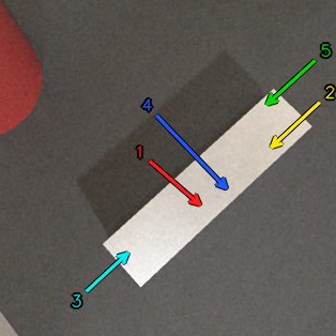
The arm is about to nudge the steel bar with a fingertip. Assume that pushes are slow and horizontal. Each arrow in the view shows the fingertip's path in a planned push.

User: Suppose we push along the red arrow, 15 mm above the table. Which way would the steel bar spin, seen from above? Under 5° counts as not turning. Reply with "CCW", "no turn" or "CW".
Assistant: CCW
